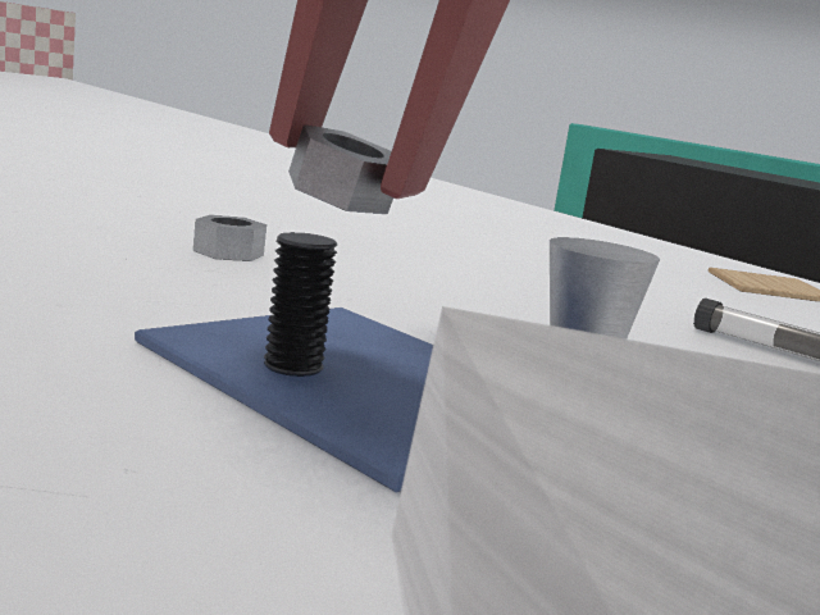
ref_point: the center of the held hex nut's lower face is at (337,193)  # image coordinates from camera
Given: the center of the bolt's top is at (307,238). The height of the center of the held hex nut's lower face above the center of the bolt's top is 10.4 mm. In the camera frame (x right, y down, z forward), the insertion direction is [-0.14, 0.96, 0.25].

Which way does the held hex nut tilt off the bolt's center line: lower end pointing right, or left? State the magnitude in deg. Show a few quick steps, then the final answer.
Lower end at (337,193)
10 mm back along its center line: (349,158)
If it were straight, that would be at (341,155)
The difference has a component of 7.6 px right
At about 3.83 px/mm, that's 7.6 / 3.83 = 2.0 mm
Its tail end leans asin(2.0 / 10) = 12° that way, so its lower end points left
Answer: left, 12°

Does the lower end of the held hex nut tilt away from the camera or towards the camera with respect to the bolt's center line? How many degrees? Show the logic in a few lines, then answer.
If it were straight, the held hex nut would be seen about 82° from end-on
It's seen about 76° from end-on
Its tail end leans 82 - 76 = 6° towards the camera, so its lower end points away from the camera
Answer: away, 6°

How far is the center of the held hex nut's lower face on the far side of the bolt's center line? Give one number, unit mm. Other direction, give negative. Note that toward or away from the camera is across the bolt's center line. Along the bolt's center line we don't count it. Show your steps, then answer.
Lower end at (337,193), bolt at (307,238)
Gap along the axis ≈ 10.4 mm
Pushed straight on, it lands at (332,232)
Its miss has a component of 9.1 px away from the camera
Scale that way ≈ 0.69 px/mm
Offset = 9.1 / 0.69 = 13.2 mm
Answer: 13.2

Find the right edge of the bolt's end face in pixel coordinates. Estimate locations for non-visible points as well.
(336,241)

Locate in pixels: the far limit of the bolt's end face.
(308,233)

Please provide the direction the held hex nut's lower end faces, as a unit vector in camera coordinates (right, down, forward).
[-0.34, 0.88, 0.34]

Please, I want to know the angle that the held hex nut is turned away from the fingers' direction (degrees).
0°

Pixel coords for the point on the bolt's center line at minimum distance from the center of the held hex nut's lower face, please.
(312,197)
